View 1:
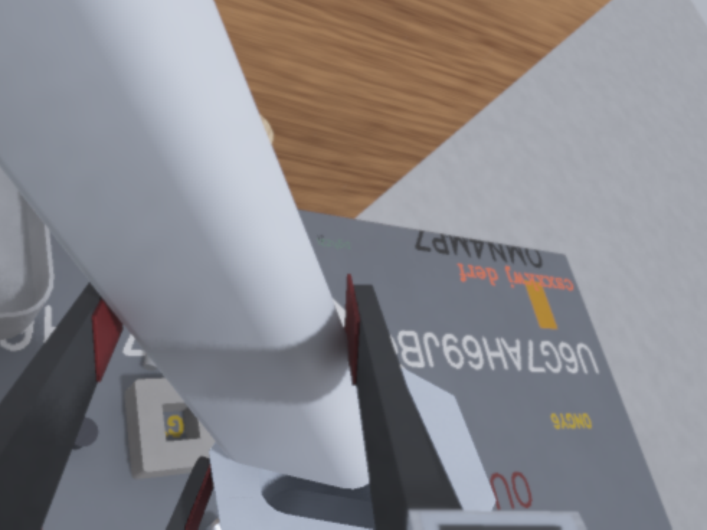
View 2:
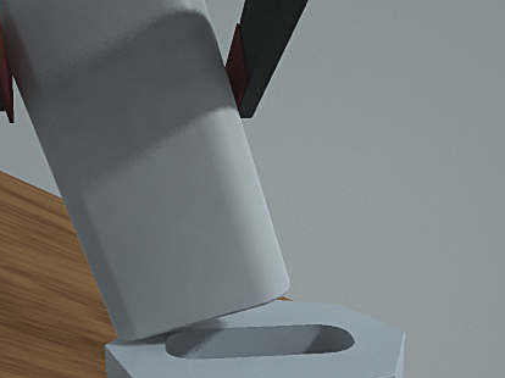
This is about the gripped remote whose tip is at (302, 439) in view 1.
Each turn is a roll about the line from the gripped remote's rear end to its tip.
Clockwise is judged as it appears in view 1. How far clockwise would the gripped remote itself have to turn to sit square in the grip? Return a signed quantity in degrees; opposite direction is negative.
-18.6

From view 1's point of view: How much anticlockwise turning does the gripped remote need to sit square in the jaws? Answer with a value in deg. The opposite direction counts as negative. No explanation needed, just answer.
18.6

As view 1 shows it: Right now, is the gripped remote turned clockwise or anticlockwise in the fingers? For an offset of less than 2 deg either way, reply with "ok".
Clockwise

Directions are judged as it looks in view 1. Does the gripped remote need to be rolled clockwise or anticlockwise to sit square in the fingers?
Anticlockwise
